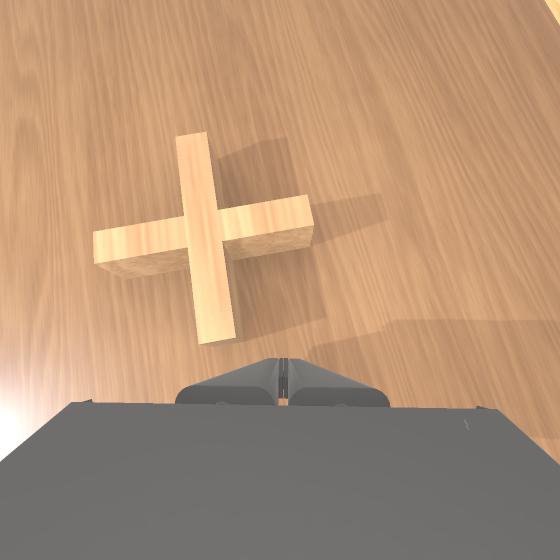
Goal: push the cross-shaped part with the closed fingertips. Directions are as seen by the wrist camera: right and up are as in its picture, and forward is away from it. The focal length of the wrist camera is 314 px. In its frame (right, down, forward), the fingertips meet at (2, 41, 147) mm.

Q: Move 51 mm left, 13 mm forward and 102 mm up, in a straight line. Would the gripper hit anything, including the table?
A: Yes.

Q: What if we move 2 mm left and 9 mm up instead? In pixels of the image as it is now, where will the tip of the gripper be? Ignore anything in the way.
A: (279, 349)

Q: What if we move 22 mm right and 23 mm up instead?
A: (331, 319)

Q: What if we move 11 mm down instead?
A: (283, 392)

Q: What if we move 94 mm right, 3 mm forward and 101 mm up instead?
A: (480, 154)

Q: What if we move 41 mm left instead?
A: (196, 368)
